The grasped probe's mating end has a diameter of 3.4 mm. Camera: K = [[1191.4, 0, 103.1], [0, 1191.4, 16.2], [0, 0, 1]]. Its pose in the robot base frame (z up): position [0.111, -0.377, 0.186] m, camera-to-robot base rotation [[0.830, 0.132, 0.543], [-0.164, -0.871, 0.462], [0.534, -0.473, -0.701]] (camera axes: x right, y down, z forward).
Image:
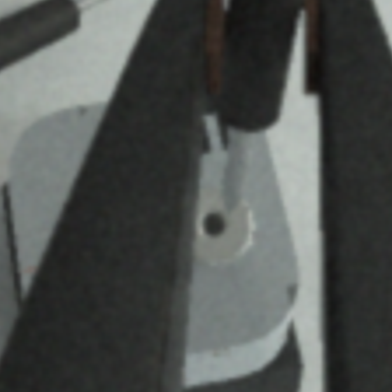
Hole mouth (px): (213, 223)
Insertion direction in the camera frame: [0.08, 0.46, 0.89]
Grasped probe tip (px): (228, 214)
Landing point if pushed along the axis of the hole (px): (227, 226)
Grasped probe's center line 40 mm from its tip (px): (262, 16)
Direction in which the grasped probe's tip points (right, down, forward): [-0.04, 0.75, 0.66]
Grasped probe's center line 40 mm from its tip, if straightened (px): (234, 113)
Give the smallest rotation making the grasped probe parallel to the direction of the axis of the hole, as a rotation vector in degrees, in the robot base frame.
[16, -10, 12]
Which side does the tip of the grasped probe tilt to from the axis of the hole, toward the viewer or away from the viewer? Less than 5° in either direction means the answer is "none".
Toward
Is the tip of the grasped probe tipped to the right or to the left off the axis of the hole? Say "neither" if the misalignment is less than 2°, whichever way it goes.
Left
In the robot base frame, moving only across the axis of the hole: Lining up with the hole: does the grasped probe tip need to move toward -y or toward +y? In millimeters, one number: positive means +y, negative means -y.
1.0
